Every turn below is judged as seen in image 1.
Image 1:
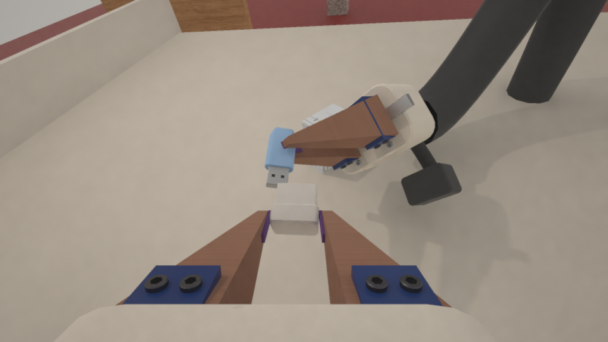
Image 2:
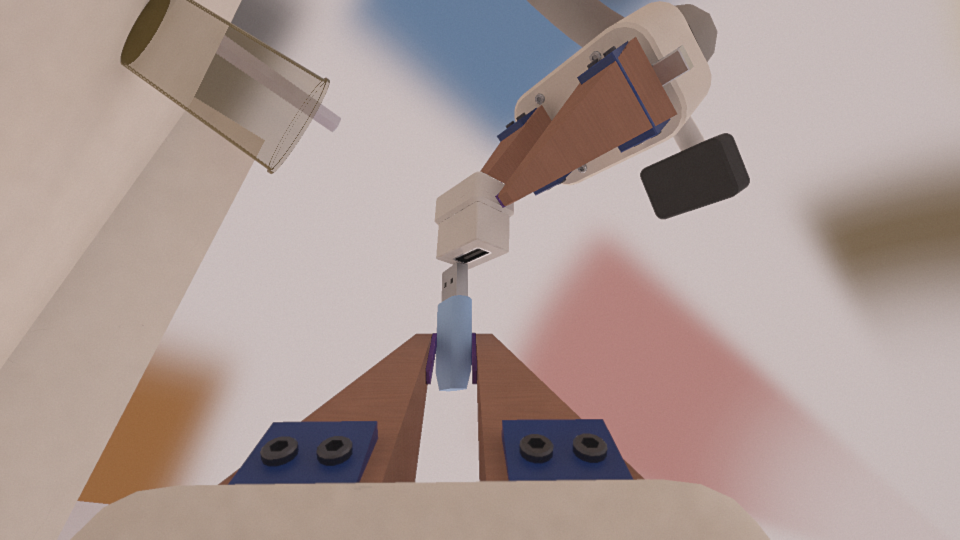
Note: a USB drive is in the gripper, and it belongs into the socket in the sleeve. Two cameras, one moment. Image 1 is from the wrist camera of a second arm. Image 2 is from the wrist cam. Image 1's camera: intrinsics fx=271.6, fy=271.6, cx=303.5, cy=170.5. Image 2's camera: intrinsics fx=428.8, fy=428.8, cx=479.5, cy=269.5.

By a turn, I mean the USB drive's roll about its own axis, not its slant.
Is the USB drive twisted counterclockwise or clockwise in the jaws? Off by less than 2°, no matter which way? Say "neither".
Counterclockwise
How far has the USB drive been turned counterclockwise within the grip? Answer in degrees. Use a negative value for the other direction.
27.2
